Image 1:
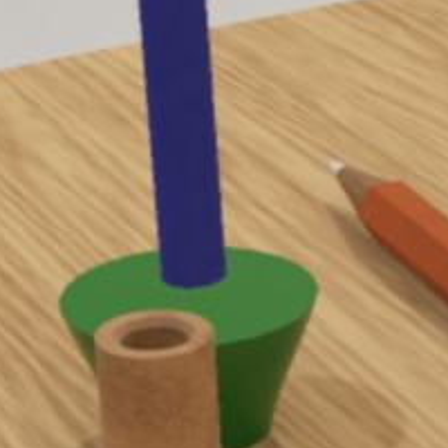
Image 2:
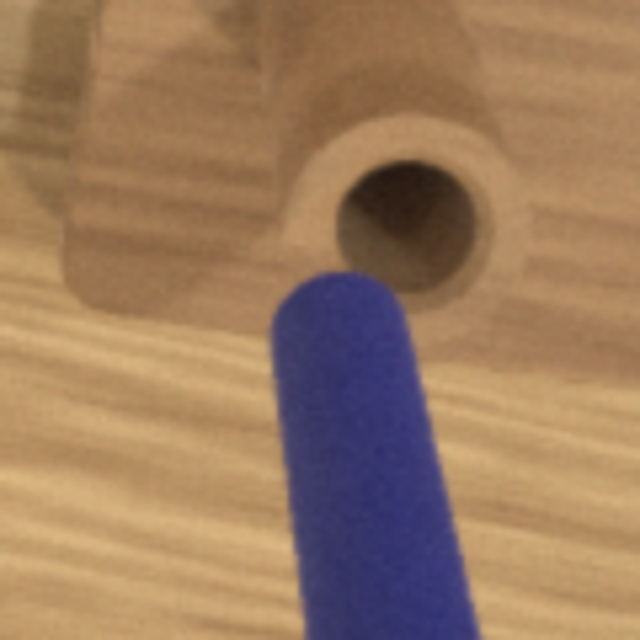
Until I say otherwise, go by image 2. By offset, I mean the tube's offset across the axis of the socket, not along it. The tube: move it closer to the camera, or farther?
Closer
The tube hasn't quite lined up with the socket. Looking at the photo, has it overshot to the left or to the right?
It has overshot to the left.
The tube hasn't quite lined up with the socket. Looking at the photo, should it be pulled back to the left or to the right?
It should be pulled back to the right.
